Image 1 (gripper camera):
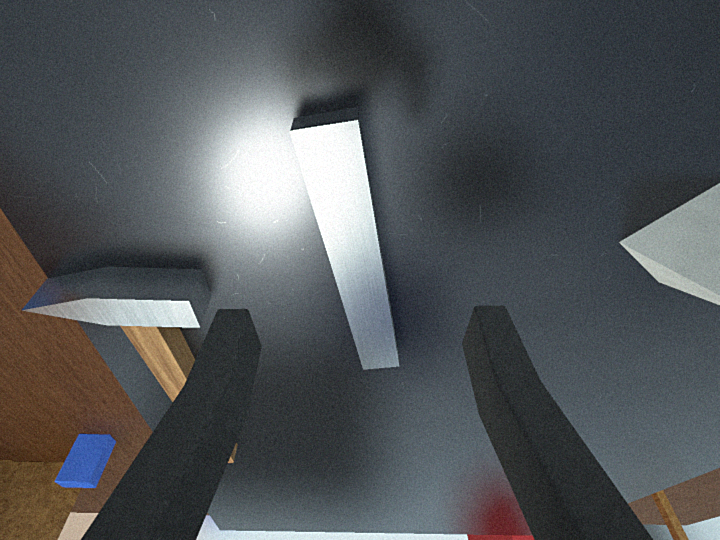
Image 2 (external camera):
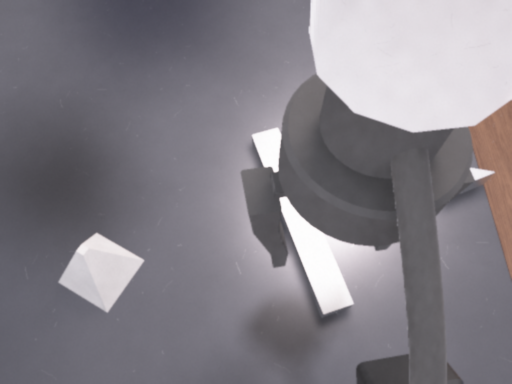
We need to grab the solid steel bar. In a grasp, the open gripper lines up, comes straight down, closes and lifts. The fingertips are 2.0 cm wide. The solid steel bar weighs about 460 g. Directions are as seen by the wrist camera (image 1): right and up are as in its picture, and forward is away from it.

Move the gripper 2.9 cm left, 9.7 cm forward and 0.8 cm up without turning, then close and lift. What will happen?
A finger hits the solid steel bar on the way in.

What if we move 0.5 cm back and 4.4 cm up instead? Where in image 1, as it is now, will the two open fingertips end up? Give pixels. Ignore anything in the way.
[250, 177] and [472, 174]

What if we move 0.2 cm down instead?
[255, 335] and [467, 332]

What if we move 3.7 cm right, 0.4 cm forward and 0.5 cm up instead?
[379, 311] and [583, 309]

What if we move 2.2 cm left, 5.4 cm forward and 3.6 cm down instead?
[240, 391] and [382, 390]

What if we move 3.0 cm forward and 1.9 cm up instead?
[278, 266] and [444, 264]

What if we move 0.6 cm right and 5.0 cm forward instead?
[301, 310] and [447, 308]

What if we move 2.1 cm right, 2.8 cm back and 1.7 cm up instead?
[314, 271] and [599, 267]

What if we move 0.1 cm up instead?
[255, 326] and [467, 324]
